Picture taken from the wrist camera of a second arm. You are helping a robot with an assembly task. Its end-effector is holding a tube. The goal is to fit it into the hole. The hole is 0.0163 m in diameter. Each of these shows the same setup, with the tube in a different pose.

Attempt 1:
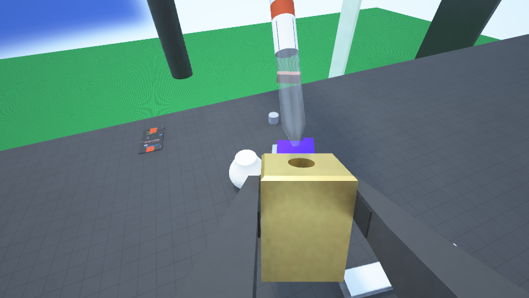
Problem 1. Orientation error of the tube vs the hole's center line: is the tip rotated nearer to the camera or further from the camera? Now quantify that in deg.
Nearer, 14°

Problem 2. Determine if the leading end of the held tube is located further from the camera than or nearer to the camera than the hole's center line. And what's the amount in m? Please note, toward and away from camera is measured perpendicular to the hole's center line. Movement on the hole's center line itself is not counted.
Nearer, 0.0030 m

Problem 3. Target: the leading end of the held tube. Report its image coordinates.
(295, 146)

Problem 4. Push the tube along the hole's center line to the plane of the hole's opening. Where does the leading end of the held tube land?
(294, 164)

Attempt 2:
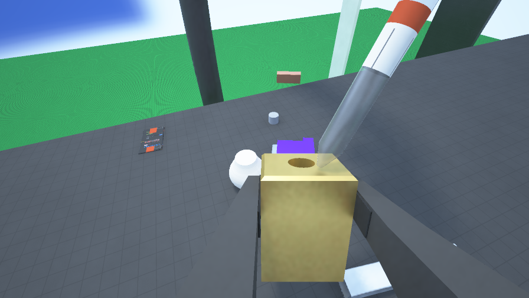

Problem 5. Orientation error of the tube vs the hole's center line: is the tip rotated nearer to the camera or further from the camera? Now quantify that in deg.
Further, 1°

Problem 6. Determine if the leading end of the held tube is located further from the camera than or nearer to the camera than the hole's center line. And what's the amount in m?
Nearer, 0.0092 m

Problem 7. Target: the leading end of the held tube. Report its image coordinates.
(319, 166)

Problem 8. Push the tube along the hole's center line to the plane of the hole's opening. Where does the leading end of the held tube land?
(319, 169)

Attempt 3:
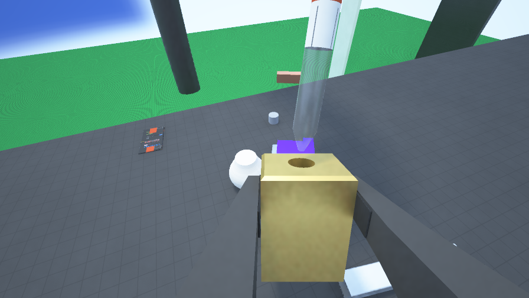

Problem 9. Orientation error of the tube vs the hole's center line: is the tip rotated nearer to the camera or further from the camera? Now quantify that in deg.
Further, 2°

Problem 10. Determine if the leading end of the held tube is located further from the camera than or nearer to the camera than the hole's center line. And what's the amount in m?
Nearer, 0.0043 m

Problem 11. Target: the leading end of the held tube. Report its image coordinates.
(301, 150)

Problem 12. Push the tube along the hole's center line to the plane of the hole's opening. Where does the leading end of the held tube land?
(300, 165)

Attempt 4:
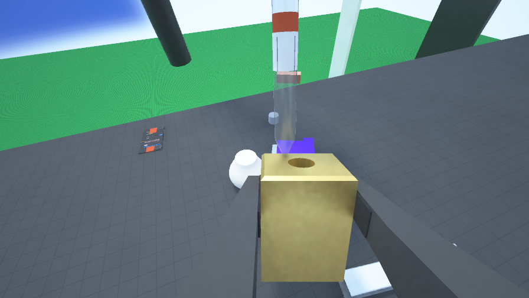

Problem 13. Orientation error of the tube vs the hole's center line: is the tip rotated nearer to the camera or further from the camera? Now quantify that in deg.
Further, 9°

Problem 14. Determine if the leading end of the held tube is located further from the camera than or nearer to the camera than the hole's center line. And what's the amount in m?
Further, 0.0122 m

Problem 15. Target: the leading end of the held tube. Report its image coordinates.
(285, 154)

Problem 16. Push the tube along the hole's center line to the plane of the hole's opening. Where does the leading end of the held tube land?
(285, 155)

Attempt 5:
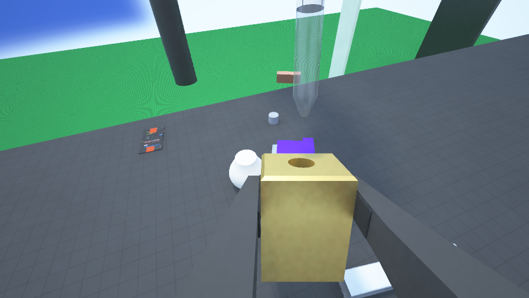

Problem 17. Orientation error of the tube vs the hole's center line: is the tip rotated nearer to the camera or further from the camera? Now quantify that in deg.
0°

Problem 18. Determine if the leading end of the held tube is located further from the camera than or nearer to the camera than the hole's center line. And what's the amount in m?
0.0000 m

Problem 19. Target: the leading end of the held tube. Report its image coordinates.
(303, 117)

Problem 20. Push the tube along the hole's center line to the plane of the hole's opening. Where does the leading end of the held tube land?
(301, 162)
